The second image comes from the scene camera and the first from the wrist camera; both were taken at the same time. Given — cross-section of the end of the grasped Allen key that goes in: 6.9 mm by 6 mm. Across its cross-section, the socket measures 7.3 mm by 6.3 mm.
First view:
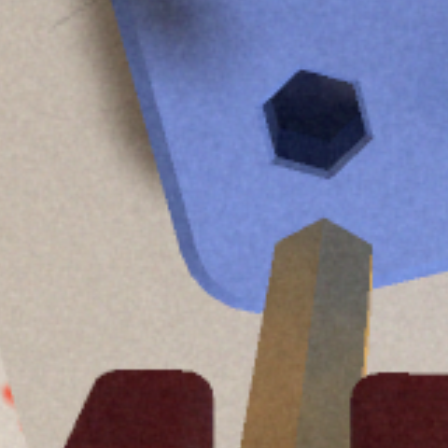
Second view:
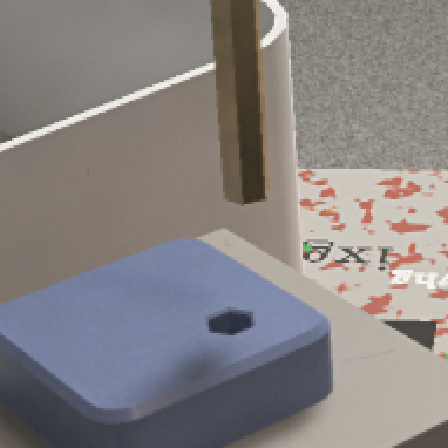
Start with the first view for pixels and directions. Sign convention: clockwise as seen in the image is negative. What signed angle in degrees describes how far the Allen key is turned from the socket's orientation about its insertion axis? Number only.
-15
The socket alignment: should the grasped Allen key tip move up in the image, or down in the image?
up
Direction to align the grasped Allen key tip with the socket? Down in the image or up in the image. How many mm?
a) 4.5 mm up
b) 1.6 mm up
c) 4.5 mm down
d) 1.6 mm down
a
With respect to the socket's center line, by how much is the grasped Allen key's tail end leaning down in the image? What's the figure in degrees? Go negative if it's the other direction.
1
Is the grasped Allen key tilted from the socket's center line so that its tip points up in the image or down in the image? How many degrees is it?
up, 1°
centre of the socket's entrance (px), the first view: [314, 121]
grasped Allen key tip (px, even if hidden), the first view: [323, 268]
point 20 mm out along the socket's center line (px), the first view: [308, 203]
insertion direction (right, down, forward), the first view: [0.03, -0.22, 0.98]
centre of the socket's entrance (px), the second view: [229, 321]
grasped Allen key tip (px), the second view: [247, 196]
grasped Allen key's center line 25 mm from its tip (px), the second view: [236, 30]
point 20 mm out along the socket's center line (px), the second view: [218, 197]
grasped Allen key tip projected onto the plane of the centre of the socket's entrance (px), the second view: [256, 311]
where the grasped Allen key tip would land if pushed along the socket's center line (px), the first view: [327, 187]
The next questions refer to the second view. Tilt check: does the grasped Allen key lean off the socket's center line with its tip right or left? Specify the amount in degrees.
left, 1°
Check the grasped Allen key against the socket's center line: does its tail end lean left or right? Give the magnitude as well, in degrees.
right, 1°
